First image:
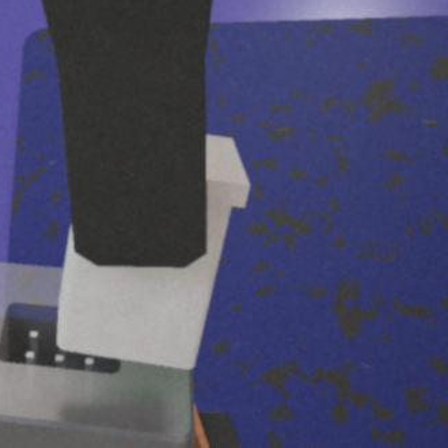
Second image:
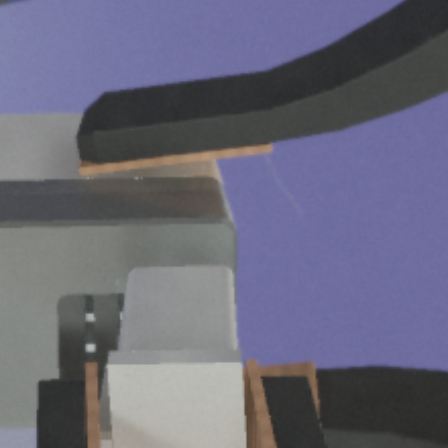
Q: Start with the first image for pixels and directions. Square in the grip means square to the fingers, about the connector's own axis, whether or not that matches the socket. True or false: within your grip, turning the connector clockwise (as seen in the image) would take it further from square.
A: False

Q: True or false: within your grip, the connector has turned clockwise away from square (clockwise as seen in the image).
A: False

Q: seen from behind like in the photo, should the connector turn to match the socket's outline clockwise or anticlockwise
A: clockwise

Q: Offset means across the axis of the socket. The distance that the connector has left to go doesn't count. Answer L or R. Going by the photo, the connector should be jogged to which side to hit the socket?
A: L

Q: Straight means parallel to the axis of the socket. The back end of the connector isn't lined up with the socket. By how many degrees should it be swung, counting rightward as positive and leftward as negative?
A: -7°

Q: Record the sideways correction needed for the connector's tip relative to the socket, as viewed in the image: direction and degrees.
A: Right, 7°

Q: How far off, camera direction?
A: 6.2 mm too close to the camera.

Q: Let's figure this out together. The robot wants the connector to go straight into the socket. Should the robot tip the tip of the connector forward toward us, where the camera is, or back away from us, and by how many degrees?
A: Back away from us, 7 degrees.

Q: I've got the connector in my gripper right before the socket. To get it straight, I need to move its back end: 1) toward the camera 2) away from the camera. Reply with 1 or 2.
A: 1
